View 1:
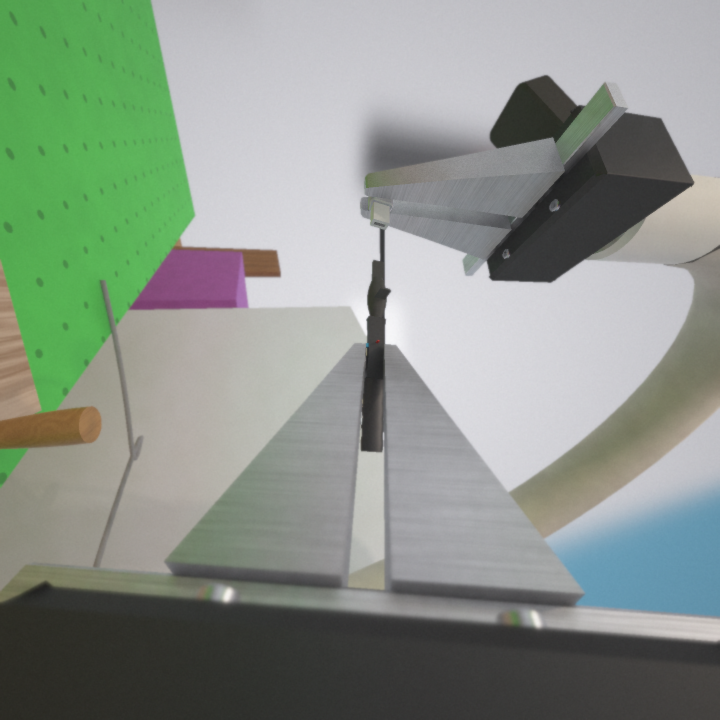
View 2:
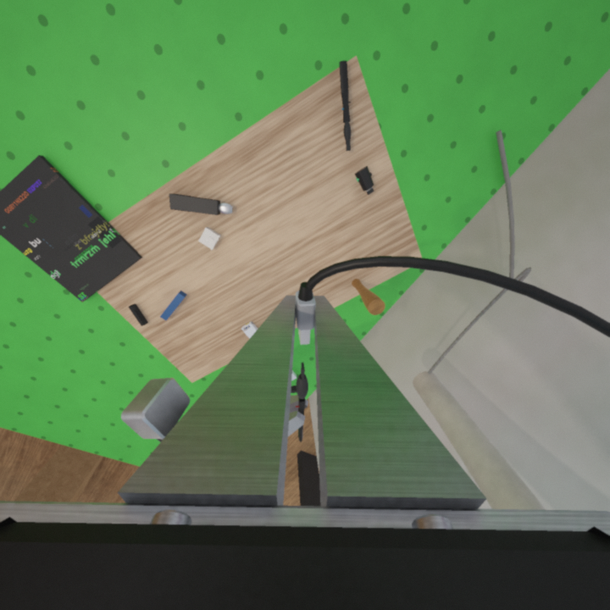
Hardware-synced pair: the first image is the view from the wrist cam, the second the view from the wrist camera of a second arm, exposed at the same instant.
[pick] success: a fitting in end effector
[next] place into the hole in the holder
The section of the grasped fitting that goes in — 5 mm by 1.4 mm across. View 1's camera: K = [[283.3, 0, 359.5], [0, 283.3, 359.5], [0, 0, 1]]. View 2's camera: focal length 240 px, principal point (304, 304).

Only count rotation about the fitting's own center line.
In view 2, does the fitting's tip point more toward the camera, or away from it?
toward
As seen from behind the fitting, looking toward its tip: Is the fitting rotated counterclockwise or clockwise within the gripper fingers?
clockwise
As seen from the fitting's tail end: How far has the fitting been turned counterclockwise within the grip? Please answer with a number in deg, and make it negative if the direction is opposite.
-19
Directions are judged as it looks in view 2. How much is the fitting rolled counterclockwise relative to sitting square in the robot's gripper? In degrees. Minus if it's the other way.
19
